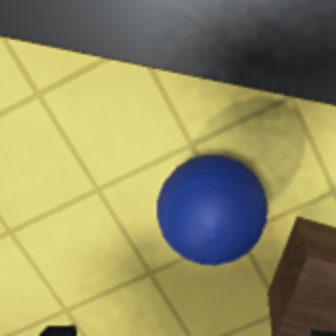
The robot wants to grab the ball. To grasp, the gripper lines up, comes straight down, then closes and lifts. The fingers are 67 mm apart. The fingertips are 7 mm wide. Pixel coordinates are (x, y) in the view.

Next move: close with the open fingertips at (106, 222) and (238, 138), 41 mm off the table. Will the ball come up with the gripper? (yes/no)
no
